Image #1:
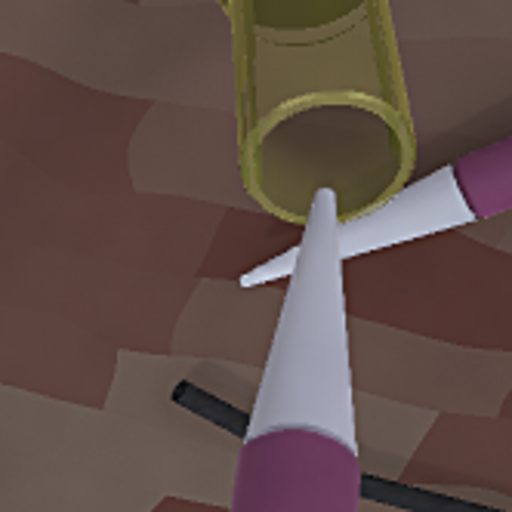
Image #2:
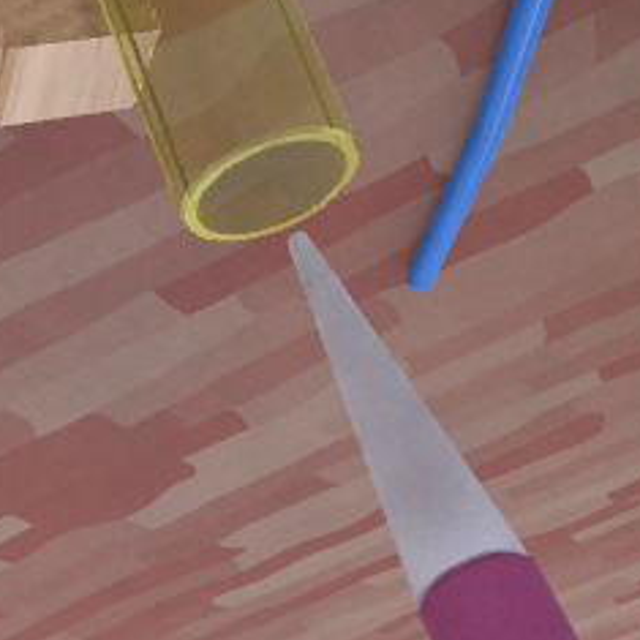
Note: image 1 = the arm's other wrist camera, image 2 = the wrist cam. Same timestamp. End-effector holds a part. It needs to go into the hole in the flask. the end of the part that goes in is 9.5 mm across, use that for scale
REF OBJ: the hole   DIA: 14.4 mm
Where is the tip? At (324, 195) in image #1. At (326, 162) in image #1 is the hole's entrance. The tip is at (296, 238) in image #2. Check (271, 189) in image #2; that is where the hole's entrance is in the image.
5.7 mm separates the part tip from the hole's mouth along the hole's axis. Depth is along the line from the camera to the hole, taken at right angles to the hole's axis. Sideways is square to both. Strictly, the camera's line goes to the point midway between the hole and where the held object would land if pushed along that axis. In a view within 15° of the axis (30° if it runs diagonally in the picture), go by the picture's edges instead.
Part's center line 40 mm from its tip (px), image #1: (295, 494)
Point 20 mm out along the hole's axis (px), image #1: (341, 283)
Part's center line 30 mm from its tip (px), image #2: (439, 516)
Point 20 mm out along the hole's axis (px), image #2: (347, 379)
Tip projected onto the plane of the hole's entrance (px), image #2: (275, 185)
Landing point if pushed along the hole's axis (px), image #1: (321, 163)
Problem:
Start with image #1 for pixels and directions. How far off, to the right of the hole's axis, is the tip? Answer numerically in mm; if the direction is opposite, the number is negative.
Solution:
-1
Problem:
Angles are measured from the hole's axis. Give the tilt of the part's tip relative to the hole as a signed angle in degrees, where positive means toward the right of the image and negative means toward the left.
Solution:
+7.4°
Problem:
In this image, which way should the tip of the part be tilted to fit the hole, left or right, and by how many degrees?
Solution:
Left, 7.4 degrees
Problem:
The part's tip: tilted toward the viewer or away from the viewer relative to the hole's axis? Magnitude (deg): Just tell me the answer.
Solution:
Toward, 2.8°
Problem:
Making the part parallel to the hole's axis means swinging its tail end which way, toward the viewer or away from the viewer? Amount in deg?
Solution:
Toward, 2.8°
